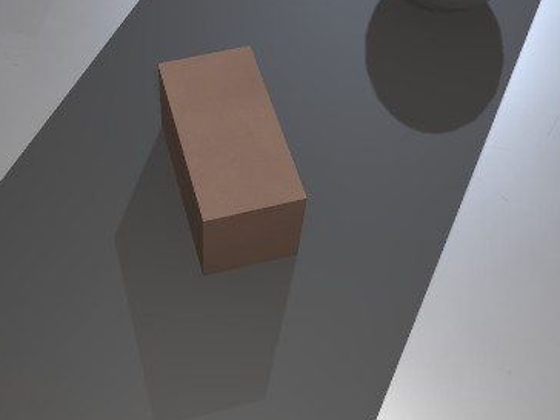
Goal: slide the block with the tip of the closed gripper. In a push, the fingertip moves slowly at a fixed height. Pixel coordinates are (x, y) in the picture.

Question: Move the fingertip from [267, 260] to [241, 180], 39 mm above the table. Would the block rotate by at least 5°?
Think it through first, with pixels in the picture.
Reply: In the picture, it goes mostly up.
The center of mass is at [227, 158]. Projected to the push's height, it's at [227, 141].
The push's line passes through the center of mass.
Pushing up, through the center of mass, slides it with almost no turn.
Answer: No
